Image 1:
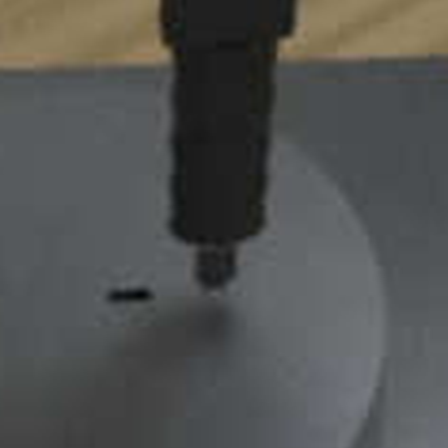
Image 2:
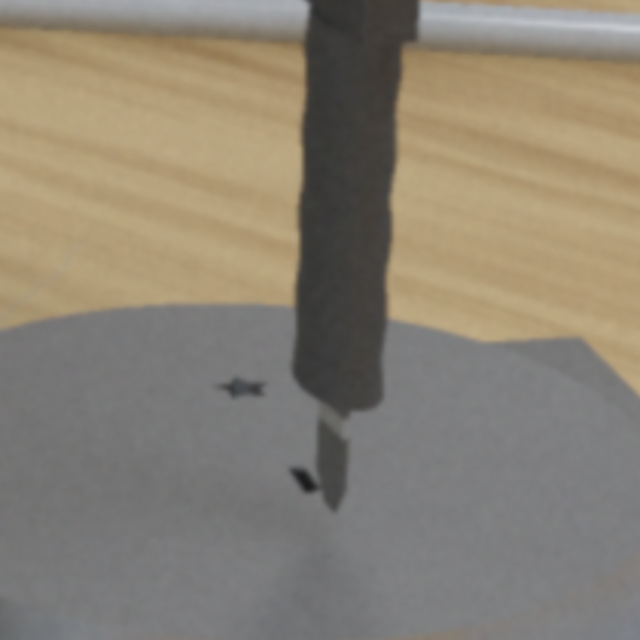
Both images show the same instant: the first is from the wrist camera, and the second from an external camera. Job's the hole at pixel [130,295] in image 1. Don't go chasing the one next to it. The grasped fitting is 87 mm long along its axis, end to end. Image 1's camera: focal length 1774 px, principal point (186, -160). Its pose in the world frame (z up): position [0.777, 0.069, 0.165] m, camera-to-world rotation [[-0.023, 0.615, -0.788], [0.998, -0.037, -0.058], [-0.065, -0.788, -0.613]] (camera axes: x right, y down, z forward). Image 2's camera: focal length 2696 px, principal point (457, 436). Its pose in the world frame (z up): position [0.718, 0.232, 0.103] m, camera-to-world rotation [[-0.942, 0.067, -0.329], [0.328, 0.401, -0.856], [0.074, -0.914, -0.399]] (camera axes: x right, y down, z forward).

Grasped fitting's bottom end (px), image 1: (214, 287)
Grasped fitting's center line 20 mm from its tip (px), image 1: (220, 162)
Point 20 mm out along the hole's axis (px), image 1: (112, 165)
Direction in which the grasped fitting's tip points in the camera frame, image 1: [-0.02, 0.76, 0.65]
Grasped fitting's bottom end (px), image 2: (330, 507)
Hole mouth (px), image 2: (304, 479)
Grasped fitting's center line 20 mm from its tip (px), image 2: (342, 265)
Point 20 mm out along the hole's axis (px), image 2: (318, 237)
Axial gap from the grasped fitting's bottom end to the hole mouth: 1.8 mm
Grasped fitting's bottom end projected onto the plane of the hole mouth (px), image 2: (329, 529)
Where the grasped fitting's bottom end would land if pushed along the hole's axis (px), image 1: (215, 298)

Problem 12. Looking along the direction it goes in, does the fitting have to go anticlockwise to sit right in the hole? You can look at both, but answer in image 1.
No

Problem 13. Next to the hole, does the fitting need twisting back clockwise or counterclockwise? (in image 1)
clockwise

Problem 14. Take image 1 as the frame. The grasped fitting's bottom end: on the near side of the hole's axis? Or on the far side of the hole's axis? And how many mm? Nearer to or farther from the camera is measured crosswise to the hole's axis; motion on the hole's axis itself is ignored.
1.7 mm to the near side

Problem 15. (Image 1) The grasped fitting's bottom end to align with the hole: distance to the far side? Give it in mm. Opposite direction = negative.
1.7

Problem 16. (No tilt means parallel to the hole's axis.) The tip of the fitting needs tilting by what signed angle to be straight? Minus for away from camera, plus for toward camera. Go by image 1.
+3°

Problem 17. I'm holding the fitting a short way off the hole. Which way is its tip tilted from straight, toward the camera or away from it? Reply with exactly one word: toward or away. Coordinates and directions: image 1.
away

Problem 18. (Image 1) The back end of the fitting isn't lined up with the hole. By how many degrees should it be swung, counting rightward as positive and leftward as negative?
-4°

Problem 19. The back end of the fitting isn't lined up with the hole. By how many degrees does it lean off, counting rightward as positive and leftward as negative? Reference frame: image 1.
+4°

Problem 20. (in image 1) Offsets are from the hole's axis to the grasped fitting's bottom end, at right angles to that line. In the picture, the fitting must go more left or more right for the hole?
More left
